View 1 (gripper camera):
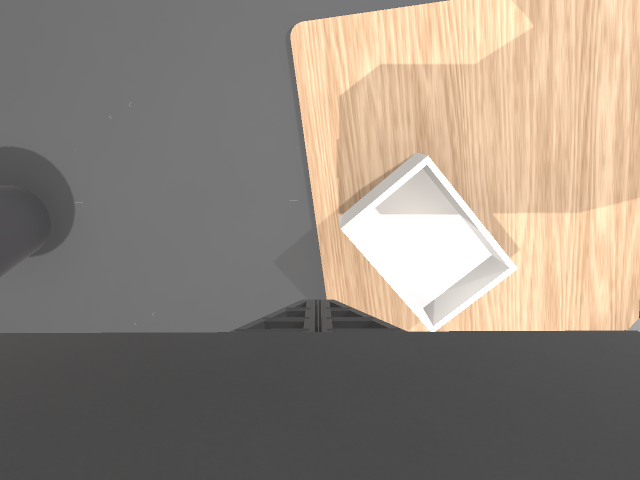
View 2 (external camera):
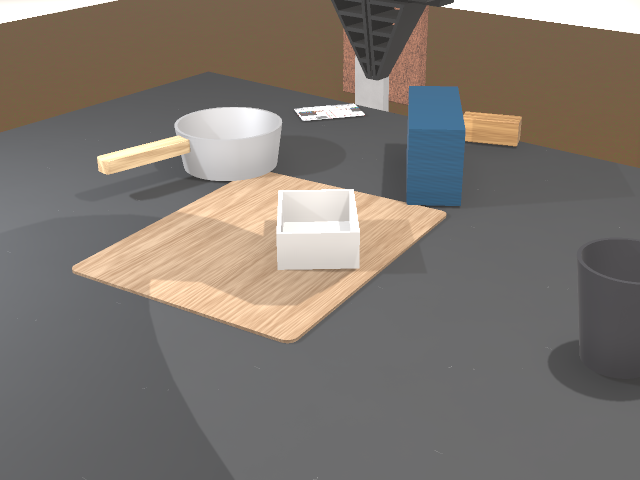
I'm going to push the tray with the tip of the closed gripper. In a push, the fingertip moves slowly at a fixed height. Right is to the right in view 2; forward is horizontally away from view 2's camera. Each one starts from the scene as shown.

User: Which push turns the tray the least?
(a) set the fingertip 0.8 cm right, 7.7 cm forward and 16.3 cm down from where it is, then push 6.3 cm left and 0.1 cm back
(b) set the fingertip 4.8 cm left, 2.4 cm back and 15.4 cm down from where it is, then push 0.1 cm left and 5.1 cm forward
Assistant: (b)

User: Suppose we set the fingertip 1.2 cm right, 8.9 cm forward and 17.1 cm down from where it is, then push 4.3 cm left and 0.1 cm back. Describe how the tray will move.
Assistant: It slides, and turns counterclockwise by about 30° (seen from above).

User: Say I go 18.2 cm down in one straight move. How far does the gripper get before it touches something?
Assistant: About 16.1 cm

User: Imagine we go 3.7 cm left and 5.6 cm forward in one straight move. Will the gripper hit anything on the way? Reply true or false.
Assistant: false

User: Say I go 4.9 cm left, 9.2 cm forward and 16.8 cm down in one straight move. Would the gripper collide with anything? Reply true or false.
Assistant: true

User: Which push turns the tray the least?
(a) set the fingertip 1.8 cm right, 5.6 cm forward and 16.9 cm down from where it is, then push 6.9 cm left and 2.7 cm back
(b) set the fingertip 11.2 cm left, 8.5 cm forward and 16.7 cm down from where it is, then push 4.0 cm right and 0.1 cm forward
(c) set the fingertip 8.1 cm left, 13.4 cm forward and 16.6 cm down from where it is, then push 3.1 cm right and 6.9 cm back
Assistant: (c)
